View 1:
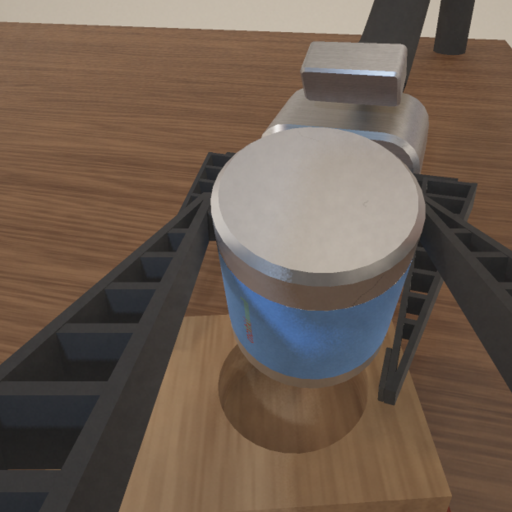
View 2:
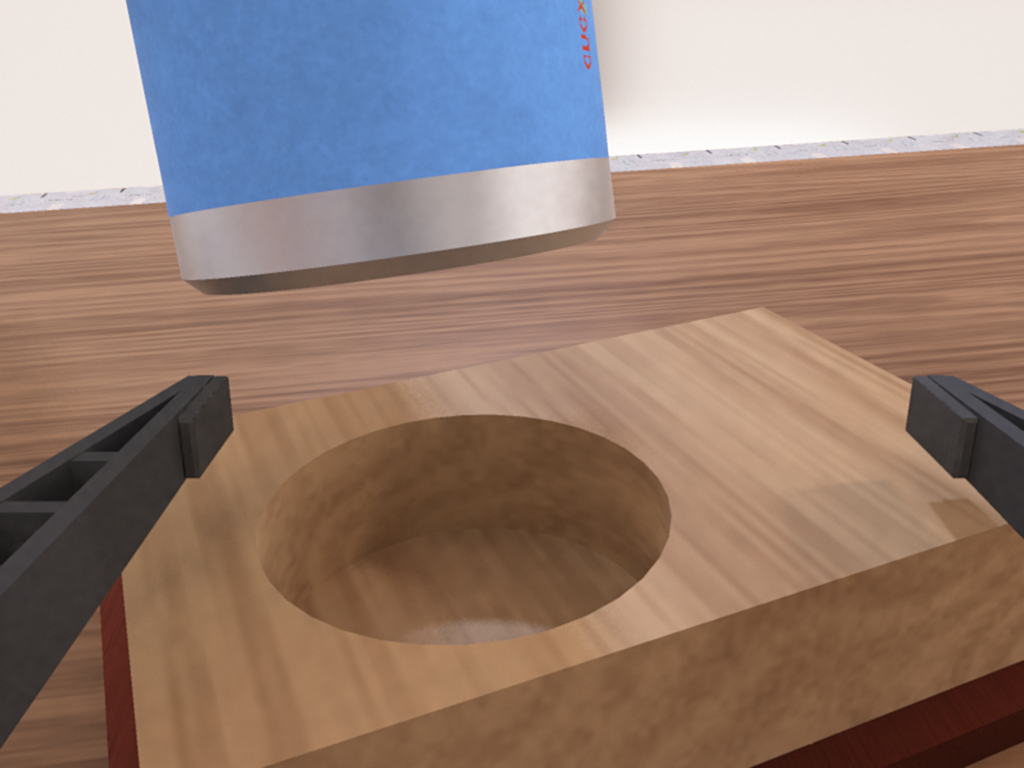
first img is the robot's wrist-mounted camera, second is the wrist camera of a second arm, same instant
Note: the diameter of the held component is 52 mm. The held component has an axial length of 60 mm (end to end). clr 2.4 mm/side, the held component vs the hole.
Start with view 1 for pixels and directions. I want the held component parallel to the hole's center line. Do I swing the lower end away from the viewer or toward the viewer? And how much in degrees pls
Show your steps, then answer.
If it were straight, the held component would be seen about 44° from end-on
It's seen about 29° from end-on
Its tail end leans 44 - 29 = 15° toward the viewer, so its lower end points away from the viewer
Final answer: toward, 15°

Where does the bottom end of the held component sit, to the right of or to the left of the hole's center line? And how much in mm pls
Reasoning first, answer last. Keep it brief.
Lower end at (308, 312), hole at (293, 378)
Gap along the axis ≈ 36.1 mm
Pushed straight in, it lands at (306, 381)
Its miss has a component of 13.6 px to the right
Scale that way ≈ 2.64 px/mm
Offset = 13.6 / 2.64 = 5.2 mm
Final answer: right, 5.2 mm

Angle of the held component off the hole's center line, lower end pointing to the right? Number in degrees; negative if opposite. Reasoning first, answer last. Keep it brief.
Lower end at (308, 312)
50 mm back along its center line: (315, 215)
If it were straight, that would be at (311, 183)
The difference has a component of 3.9 px to the right
At about 3.73 px/mm, that's 3.9 / 3.73 = 1.0 mm
Its tail end leans asin(1.0 / 50) = 1° that way, so its lower end points to the left
Final answer: -1

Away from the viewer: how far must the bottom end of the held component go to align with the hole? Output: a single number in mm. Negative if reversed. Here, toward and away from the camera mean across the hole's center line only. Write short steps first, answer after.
View 1: lower end at (308, 312), hole at (293, 378)
View 2: lower end at (405, 262), hole at (464, 508)
Let g be the gap along the axis, d the offset away from view 1's camera, and s the offset to the right in view 1
s ≈ 5.1 mm
In view 1 it looks 20.9 mm out along the axis: 0.6 g + 0.8 d - 0.02 s = 20.9
In view 2 it looks 30.3 mm out along the axis: 0.84 g - 0.52 d - 0.12 s = 30.3
Solving: g = 36.2 mm, d = -0.9 mm
Final answer: 0.9
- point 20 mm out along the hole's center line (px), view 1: (293, 342)
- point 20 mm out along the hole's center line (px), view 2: (455, 377)
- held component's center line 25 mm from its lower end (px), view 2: (372, 49)
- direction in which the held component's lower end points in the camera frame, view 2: [0.13, 0.97, 0.19]
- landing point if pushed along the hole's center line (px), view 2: (427, 512)

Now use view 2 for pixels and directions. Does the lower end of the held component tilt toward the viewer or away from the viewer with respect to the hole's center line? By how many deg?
toward, 15°
